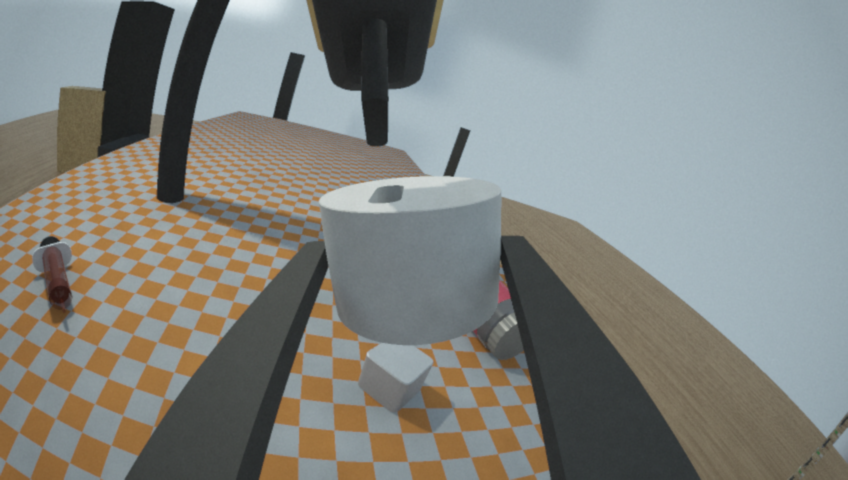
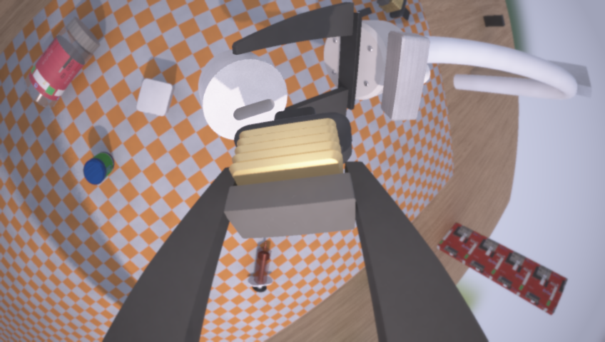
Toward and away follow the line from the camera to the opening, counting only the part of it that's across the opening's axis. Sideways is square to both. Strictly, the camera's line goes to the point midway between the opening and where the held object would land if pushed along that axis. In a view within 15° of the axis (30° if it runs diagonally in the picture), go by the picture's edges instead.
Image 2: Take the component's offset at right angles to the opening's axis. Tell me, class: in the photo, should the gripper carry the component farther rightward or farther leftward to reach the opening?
It should carry it farther leftward.
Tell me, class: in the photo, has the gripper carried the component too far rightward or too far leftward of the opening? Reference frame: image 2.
It has carried it too far rightward.
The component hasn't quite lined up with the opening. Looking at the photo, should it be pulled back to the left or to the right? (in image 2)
It should be pulled back to the left.
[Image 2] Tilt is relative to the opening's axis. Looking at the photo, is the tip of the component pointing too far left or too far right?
It's pointing too far right.
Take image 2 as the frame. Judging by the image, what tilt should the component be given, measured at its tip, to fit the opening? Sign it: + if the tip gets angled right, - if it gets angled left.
-23.7°
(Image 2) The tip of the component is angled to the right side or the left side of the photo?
It is angled to the right side.
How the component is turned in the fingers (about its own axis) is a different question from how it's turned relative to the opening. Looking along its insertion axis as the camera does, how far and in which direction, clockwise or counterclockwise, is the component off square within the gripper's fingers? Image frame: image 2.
It's 6.6° counterclockwise off square in the fingers.
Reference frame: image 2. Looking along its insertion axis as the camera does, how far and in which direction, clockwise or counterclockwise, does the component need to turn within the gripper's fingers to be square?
It needs to turn 6.6° clockwise in the fingers.
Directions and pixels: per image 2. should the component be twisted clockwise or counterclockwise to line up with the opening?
clockwise
